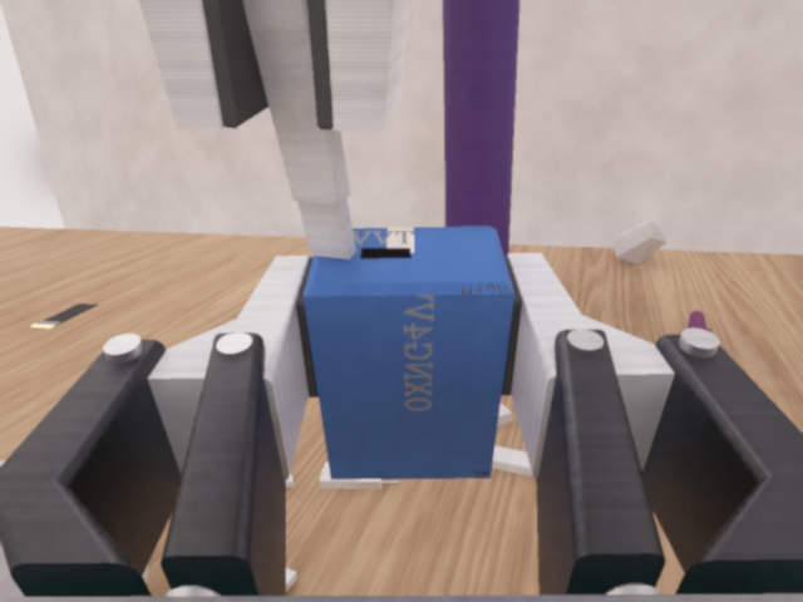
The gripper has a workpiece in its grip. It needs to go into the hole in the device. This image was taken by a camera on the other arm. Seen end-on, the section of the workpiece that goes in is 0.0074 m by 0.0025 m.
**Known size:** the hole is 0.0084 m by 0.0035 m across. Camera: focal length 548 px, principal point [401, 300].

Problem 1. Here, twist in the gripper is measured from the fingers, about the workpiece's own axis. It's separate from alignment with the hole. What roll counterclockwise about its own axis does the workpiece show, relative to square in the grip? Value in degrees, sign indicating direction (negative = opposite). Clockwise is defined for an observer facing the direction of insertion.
-16
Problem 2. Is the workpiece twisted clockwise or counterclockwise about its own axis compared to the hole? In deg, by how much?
21 deg clockwise
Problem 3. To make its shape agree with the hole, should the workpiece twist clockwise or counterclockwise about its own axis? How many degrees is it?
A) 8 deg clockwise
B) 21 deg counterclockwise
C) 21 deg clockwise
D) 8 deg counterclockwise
B
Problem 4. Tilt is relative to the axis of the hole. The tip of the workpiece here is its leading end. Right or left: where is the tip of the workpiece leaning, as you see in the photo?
right
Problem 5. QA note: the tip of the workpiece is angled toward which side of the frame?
Right
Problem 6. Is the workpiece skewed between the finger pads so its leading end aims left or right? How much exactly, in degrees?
5 deg right
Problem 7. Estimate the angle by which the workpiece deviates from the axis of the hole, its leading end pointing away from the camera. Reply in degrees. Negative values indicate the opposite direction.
-1
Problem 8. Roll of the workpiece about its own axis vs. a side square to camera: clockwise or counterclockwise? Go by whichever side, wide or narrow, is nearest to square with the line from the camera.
Clockwise
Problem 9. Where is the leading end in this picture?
[333, 253]
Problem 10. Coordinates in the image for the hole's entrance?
[385, 253]
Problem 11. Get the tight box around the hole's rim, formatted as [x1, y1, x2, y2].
[359, 247, 411, 258]
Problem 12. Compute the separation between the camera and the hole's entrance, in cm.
9.2 cm
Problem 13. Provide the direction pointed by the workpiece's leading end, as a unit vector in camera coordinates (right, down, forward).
[0.11, 0.81, 0.58]
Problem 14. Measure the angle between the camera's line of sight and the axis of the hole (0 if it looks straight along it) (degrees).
59
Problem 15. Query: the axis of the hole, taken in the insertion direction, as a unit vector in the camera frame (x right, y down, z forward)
[0.02, 0.81, 0.59]
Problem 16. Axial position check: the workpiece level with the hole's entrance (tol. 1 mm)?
Yes
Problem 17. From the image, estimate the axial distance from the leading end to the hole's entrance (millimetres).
0.6
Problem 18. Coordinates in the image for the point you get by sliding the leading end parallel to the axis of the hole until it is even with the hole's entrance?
[333, 256]
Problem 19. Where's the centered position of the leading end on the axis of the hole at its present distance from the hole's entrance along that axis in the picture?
[385, 249]
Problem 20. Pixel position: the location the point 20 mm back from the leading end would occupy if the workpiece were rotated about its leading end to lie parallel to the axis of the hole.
[320, 133]
